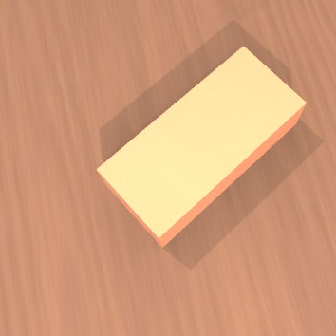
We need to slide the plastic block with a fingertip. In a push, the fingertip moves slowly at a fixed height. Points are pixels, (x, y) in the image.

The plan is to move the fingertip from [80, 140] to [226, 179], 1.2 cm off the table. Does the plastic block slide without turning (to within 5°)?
No.
